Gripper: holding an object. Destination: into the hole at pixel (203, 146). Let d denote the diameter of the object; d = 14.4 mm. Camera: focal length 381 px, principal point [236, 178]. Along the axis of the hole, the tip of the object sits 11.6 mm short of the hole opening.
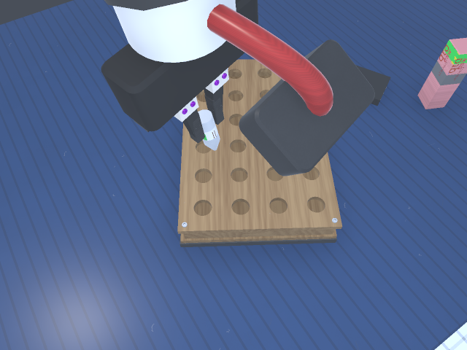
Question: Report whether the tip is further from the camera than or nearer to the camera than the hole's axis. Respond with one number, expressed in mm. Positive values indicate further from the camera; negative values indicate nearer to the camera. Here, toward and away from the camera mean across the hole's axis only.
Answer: -12
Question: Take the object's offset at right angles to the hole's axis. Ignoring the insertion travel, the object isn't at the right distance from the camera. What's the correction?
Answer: Move it farther from the camera.
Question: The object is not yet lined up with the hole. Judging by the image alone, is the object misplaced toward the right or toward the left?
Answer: Toward the right
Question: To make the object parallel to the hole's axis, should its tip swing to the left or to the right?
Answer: left
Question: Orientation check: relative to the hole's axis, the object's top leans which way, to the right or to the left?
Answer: left
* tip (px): [214, 148]
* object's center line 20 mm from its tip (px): [209, 135]
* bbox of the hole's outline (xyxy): [195, 140, 211, 153]
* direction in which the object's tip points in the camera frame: [0.16, 0.52, 0.84]
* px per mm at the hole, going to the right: 1.1
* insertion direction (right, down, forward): [0.00, 0.53, 0.85]
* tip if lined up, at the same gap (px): [202, 139]
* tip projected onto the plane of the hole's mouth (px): [215, 156]
